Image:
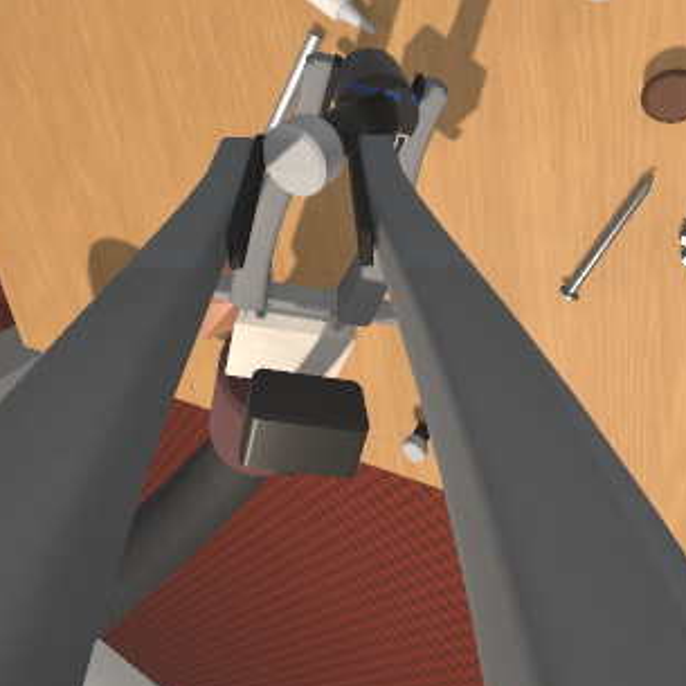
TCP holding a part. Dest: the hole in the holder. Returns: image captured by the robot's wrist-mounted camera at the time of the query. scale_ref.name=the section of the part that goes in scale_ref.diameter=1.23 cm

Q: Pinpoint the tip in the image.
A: x=348, y=125

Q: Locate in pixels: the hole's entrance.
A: x=377, y=116

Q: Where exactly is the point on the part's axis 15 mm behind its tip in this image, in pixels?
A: x=316, y=146

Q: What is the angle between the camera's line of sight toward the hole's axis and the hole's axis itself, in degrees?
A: 22

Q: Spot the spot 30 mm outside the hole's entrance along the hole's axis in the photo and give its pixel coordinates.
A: x=392, y=166

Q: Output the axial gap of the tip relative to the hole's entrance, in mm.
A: 7

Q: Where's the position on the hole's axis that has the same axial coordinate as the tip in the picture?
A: x=380, y=125

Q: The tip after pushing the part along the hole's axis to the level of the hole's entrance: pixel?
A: x=347, y=115

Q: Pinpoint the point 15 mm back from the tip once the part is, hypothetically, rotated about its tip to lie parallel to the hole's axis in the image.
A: x=352, y=149

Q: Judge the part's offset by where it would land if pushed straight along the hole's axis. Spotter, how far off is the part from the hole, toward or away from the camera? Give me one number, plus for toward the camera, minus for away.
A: +2 mm

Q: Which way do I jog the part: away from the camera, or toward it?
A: away

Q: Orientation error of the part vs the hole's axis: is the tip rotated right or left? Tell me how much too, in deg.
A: 33 degrees right

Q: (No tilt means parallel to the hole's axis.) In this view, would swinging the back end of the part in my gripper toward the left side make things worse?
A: Yes

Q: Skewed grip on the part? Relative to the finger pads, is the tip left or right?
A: Right
